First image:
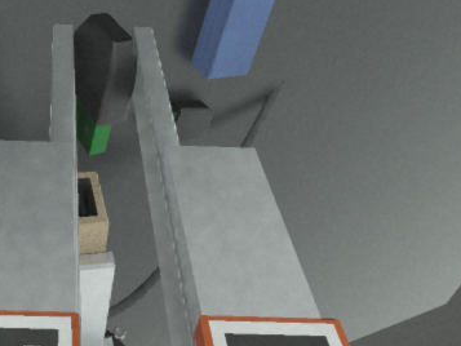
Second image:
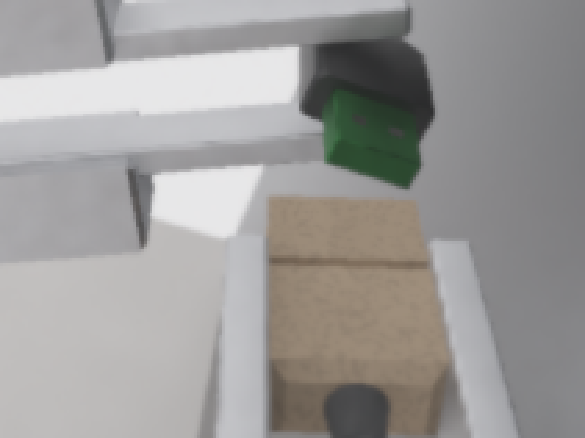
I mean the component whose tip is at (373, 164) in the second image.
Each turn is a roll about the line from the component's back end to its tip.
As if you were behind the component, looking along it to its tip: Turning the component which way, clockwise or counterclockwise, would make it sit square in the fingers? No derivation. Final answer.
Clockwise
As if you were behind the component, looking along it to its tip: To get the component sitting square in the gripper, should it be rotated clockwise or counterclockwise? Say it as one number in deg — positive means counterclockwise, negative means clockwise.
-27
